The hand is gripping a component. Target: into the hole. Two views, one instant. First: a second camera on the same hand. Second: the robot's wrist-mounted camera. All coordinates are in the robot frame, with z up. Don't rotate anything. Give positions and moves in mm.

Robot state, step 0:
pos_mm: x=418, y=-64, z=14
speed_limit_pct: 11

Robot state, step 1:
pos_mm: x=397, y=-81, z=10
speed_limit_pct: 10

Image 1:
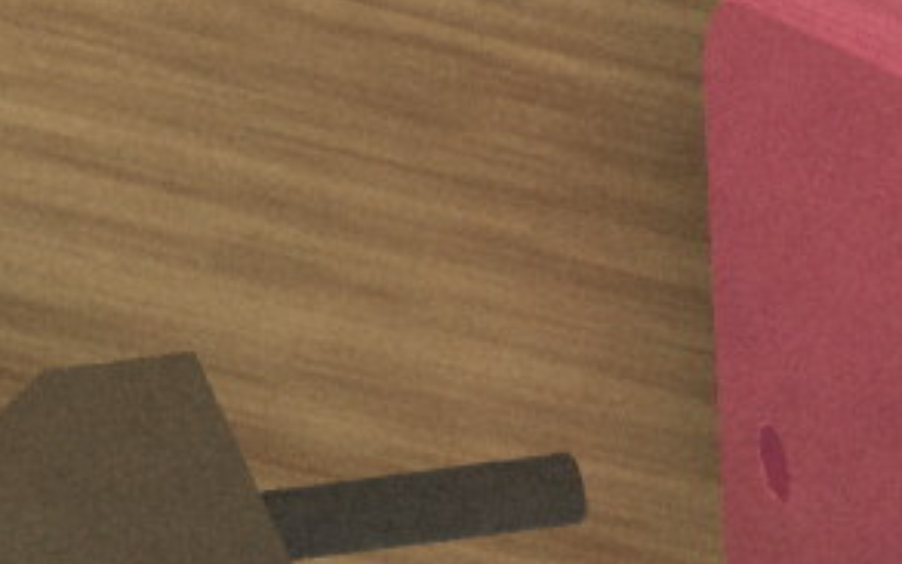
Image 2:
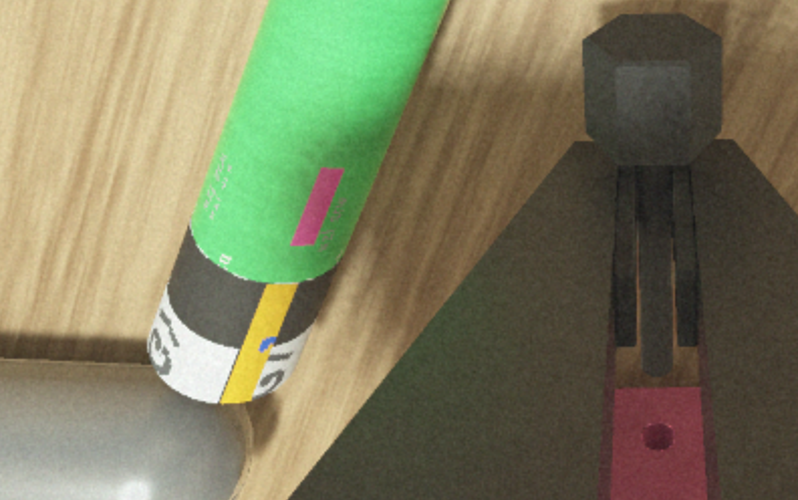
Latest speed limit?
10%
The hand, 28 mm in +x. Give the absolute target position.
x=425, y=-81, z=10
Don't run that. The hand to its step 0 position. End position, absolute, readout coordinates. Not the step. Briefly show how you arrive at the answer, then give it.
Now at x=397, y=-81, z=10
Move by x=21, y=17, z=4
x: 397 + 21 = 418
y: -81 + 17 = -64
z: 10 + 4 = 14
So: x=418, y=-64, z=14
